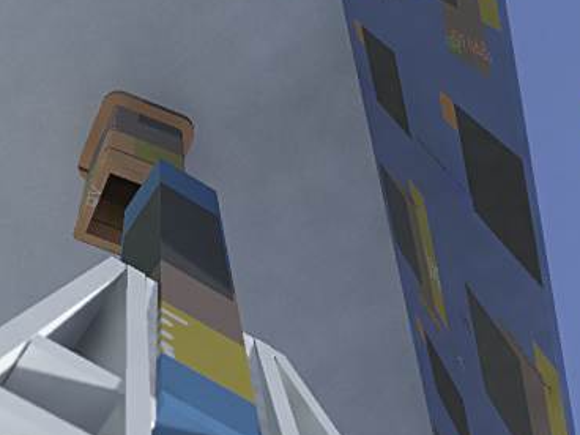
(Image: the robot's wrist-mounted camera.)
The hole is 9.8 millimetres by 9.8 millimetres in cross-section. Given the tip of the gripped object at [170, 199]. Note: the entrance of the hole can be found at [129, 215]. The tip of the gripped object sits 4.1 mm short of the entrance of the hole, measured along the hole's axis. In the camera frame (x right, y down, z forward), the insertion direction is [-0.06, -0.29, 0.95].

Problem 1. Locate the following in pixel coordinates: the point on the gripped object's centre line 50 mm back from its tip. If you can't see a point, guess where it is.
[176, 362]
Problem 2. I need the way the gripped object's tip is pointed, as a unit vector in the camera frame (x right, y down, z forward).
[-0.06, -0.28, 0.96]
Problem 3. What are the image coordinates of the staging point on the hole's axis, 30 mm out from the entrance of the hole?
[121, 300]
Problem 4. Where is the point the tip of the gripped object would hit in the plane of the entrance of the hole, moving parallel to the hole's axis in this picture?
[170, 190]
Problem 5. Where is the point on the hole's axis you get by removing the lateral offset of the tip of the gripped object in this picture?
[128, 224]
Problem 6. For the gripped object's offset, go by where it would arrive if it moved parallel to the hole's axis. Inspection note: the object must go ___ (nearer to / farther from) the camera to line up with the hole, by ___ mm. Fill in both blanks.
Farther from, 3.9 mm
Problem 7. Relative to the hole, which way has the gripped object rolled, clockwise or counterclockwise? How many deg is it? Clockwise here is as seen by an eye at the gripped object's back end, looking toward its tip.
Clockwise, 10 deg
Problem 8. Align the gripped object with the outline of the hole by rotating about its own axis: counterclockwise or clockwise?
Counterclockwise
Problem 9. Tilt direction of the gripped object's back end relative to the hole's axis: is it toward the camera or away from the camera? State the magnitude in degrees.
Toward, 1 deg
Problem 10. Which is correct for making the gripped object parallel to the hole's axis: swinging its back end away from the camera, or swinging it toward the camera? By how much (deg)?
Away, 1 deg
